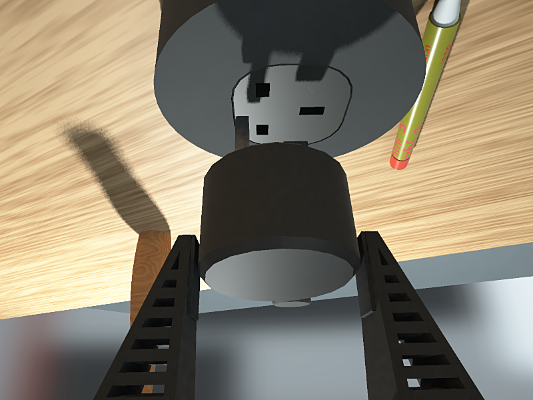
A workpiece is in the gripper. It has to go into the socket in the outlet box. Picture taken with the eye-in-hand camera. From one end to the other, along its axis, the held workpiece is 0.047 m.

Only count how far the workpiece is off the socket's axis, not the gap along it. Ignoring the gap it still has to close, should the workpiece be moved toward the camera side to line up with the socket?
Yes
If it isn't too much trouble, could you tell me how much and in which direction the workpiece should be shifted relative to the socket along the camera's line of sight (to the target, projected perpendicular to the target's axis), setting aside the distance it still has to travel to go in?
1.1 mm toward the camera
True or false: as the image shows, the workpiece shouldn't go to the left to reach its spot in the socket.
True
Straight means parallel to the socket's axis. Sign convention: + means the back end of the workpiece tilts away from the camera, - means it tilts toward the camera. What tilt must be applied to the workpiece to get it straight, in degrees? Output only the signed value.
+8
